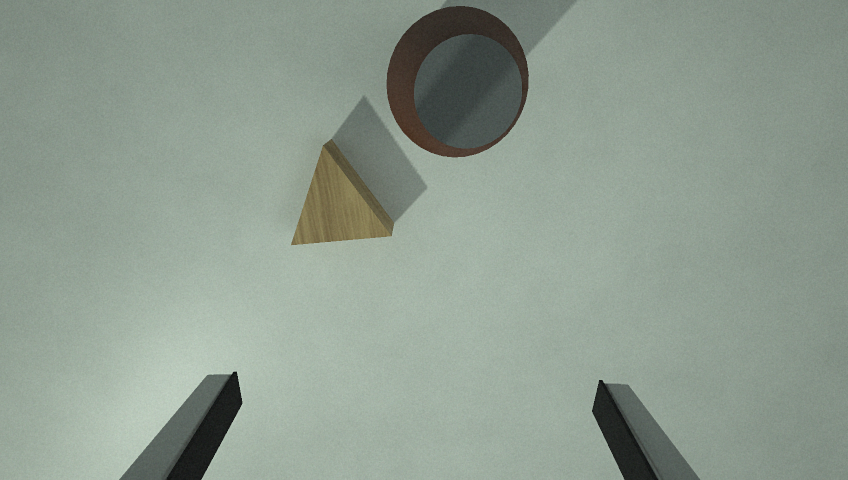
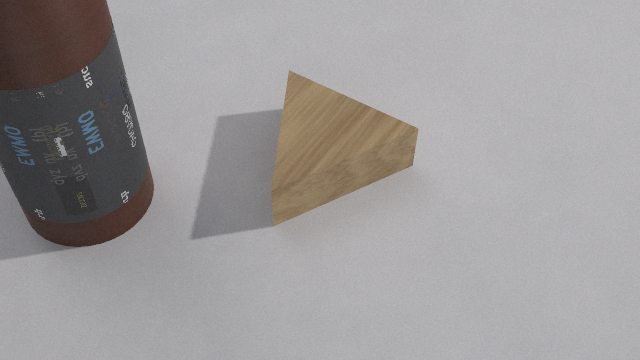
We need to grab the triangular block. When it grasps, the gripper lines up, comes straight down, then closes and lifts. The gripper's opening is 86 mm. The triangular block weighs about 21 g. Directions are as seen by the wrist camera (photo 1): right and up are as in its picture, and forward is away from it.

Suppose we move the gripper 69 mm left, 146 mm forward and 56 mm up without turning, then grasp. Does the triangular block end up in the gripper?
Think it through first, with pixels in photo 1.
Open fingertips: (231, 204) and (377, 208)
Their height above the table: 11 mm
Way in: a finger hits the triangular block at (375, 214).
Answer: No
